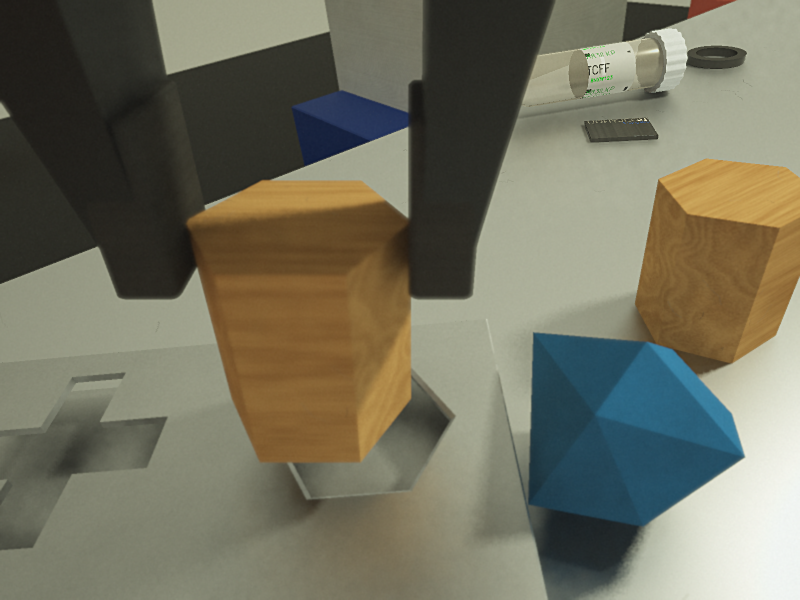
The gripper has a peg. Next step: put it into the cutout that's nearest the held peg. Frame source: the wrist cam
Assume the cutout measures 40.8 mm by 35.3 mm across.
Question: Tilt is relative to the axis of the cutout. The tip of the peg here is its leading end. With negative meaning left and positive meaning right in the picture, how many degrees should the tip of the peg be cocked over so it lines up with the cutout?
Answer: 6°
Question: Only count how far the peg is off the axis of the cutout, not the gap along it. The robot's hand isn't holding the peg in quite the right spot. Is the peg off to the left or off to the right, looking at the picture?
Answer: It's off to the left.
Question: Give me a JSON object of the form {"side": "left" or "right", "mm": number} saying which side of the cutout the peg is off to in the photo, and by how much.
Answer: {"side": "left", "mm": 7.5}
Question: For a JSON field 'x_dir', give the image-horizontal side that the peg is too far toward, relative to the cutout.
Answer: left
